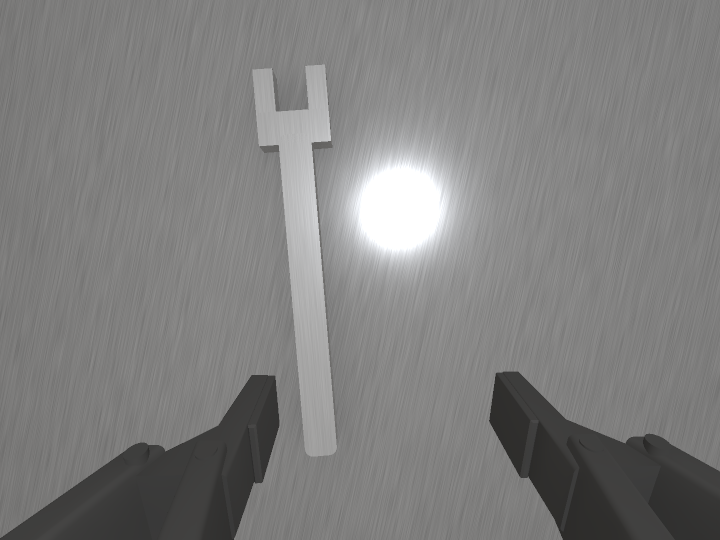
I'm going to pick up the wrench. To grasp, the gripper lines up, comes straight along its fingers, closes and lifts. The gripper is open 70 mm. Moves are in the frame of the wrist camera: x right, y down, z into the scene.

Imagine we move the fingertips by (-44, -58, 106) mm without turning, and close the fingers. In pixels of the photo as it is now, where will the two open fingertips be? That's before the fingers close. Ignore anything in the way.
(252, 246) and (358, 245)

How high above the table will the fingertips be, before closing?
10 mm

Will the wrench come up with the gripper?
Yes.

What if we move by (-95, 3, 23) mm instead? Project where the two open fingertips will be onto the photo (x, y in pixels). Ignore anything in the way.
(54, 384) and (231, 382)

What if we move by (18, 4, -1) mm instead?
(334, 413) and (549, 409)

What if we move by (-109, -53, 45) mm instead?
(67, 246) and (219, 245)

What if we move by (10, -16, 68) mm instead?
(329, 318) and (458, 316)

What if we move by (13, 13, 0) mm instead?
(318, 439) and (532, 435)

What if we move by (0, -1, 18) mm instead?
(290, 379) and (472, 376)

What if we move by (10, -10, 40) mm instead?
(323, 341) and (477, 339)
